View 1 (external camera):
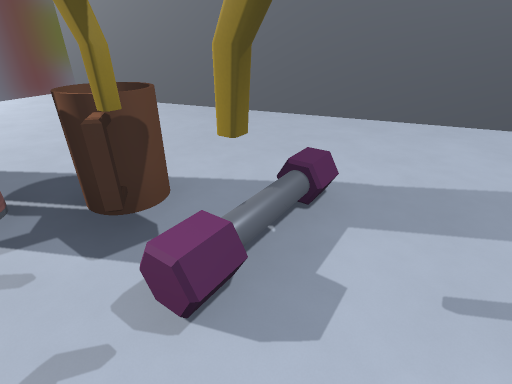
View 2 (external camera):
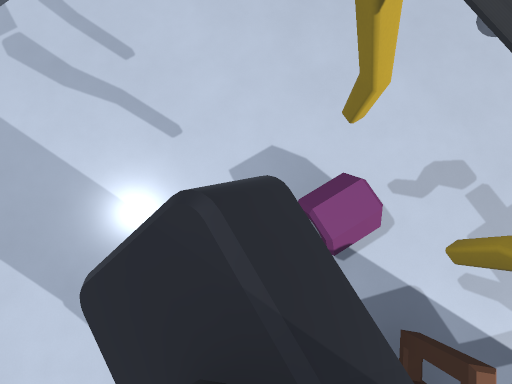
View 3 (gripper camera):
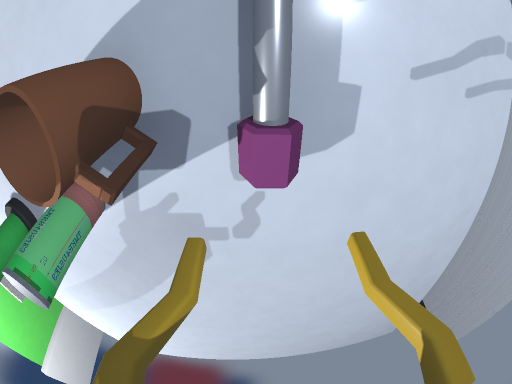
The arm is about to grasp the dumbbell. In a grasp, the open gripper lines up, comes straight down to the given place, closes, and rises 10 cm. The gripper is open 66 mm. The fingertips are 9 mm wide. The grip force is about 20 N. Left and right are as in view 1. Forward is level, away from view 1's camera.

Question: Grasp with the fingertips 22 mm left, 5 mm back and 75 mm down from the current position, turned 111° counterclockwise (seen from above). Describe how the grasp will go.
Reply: A finger catches its edge, and pushes it aside.
